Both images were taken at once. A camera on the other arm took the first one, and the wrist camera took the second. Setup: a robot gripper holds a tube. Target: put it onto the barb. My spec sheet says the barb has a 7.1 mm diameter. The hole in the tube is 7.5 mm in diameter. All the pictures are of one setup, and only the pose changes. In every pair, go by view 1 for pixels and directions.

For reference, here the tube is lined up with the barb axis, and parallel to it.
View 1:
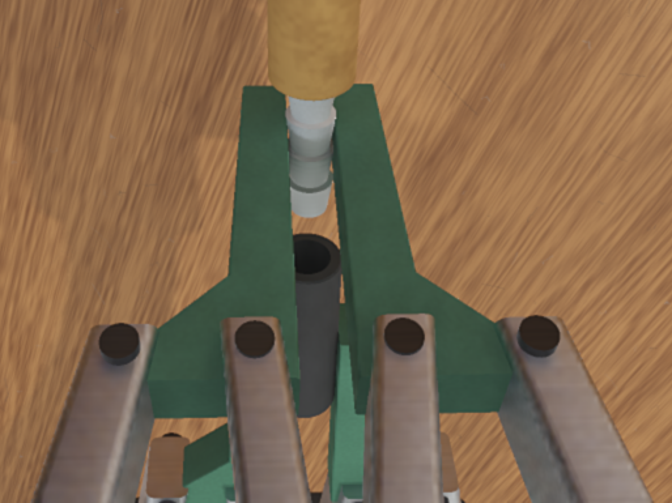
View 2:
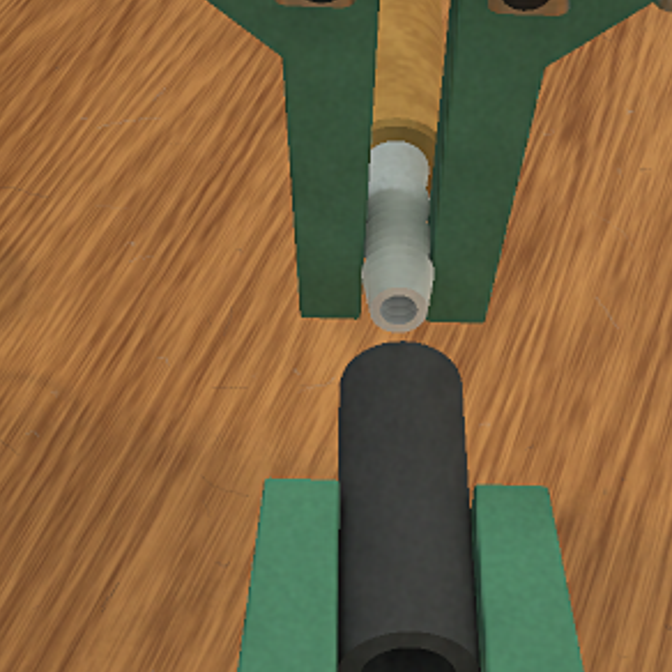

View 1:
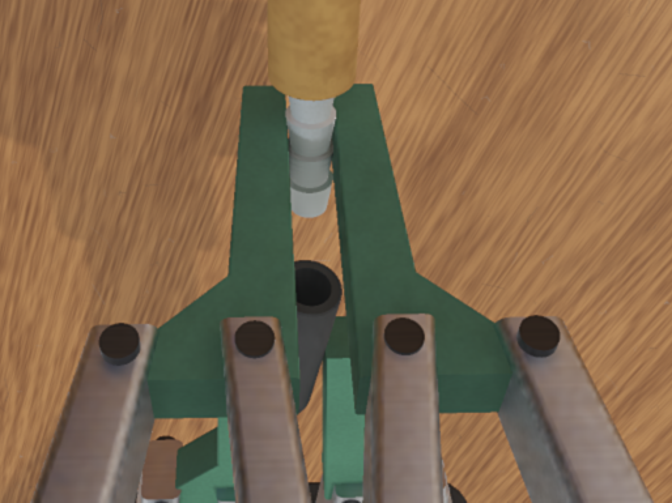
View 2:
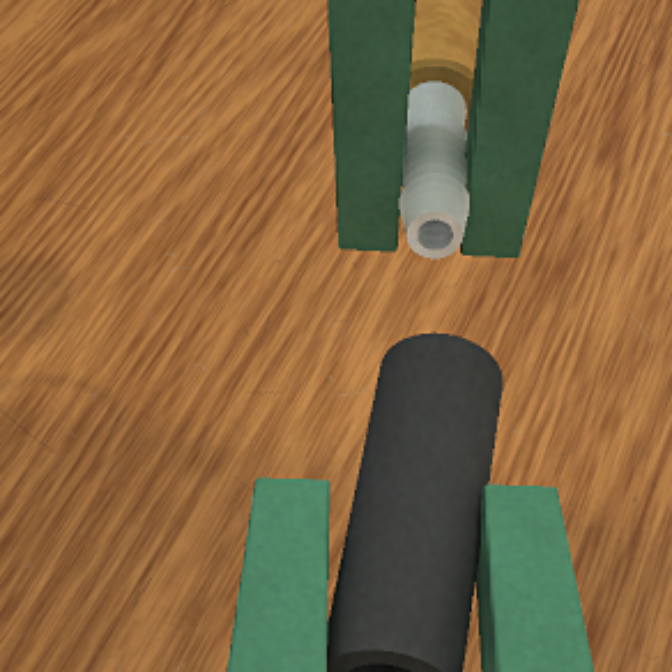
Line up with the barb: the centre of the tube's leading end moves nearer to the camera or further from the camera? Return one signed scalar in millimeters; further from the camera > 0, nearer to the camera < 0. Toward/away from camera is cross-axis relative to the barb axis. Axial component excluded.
-1.7
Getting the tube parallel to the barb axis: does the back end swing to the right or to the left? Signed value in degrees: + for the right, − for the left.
+8
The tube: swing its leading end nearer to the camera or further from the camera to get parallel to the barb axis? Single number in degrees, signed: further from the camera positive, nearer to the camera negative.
+8
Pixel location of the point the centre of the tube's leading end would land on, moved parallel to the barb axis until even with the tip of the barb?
[311, 197]

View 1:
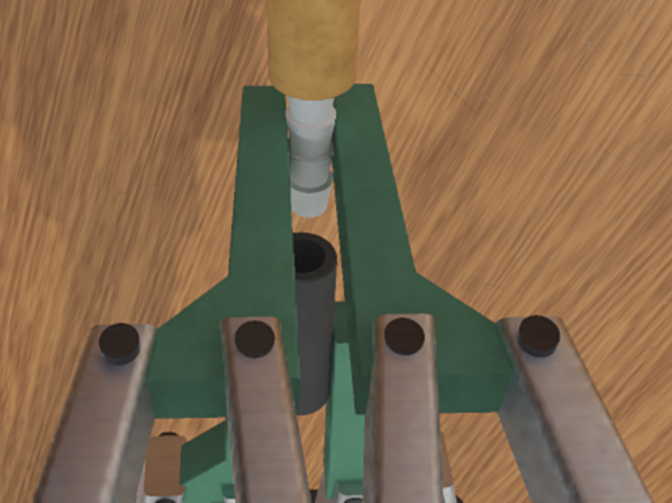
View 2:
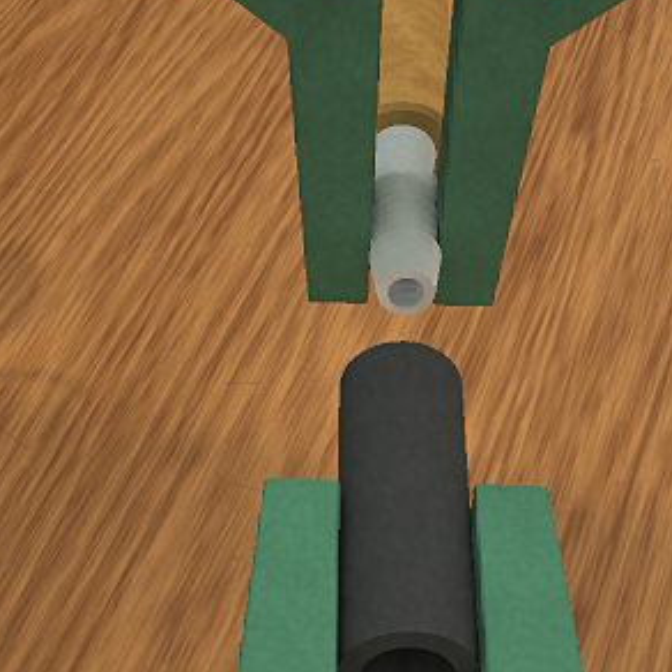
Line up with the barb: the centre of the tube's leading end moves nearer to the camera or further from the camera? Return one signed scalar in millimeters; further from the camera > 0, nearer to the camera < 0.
-1.2
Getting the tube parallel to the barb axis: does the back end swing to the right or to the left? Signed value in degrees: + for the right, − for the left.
0
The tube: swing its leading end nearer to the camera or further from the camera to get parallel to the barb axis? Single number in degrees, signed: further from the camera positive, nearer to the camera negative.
0
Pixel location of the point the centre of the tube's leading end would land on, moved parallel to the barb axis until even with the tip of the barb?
[303, 199]
